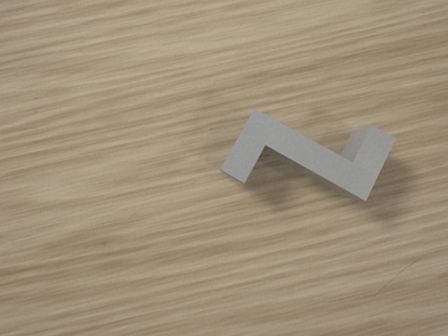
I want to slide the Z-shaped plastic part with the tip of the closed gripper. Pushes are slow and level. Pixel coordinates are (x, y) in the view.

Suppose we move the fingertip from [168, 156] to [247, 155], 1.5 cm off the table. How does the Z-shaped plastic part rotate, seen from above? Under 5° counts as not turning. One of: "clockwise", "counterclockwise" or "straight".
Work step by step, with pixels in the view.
In the view, it goes mostly right.
The center of mass is at [302, 155].
The push's line passes through the center of mass.
Pushing right, through the center of mass, slides it with almost no turn.
Answer: straight
